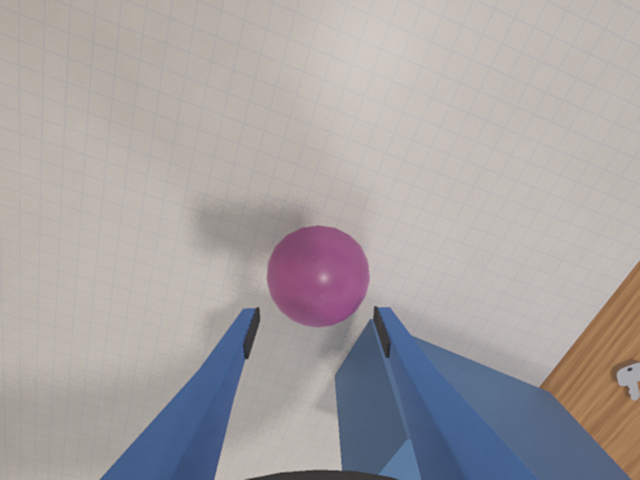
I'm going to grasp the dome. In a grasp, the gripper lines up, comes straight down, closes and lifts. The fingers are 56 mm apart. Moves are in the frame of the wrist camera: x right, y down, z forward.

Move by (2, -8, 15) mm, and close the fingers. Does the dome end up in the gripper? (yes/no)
no
